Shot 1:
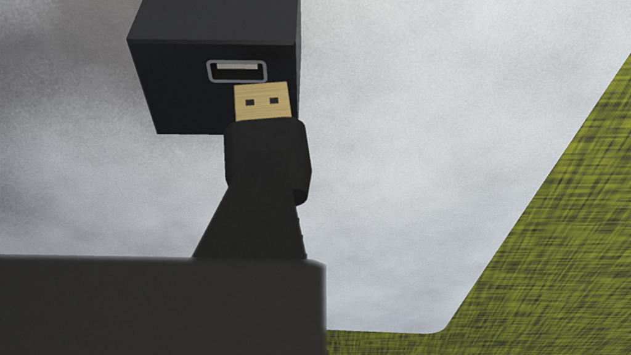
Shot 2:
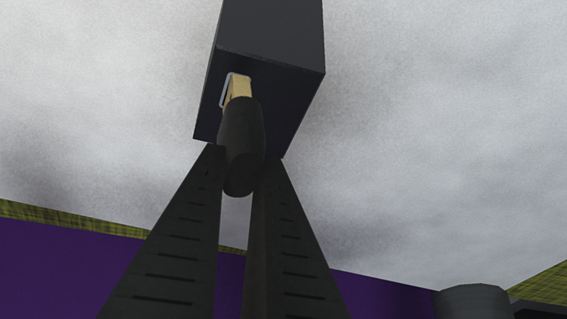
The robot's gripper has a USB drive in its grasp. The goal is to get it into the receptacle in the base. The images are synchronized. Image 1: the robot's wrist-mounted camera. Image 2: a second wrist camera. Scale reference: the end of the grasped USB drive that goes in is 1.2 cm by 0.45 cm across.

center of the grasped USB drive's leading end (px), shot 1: (260, 89)
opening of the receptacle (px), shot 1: (237, 71)
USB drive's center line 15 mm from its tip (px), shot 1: (265, 141)
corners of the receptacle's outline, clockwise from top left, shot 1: (209, 62), (262, 63), (264, 80), (212, 79)
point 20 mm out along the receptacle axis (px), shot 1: (227, 130)
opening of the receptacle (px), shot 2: (234, 92)
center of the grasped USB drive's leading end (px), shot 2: (235, 93)
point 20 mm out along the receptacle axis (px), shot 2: (226, 145)
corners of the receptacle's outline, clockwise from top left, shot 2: (230, 74), (248, 78), (238, 109), (221, 105)
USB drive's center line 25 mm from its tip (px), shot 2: (241, 161)
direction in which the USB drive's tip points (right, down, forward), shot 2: [-0.12, -0.70, 0.70]
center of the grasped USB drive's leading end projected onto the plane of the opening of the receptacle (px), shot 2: (238, 76)
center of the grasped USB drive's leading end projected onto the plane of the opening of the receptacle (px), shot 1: (263, 70)
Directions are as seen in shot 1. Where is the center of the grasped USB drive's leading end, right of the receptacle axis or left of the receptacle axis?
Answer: right
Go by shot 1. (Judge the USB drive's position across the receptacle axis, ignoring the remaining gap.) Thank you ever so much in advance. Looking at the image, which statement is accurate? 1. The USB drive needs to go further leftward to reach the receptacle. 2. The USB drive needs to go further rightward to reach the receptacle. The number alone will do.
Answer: 1
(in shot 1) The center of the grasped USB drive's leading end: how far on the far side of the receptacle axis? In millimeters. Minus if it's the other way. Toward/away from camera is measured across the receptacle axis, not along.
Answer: -1.6
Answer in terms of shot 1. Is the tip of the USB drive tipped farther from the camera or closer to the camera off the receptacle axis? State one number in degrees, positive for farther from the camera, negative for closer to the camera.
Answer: -5
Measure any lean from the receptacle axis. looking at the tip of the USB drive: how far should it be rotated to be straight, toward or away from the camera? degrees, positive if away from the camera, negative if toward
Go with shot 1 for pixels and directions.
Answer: +5°
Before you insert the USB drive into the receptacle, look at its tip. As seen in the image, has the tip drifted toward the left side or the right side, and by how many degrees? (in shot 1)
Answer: The left side, 9 degrees
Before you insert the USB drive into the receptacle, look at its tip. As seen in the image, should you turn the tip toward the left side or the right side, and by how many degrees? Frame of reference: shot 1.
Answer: The right side, 9 degrees
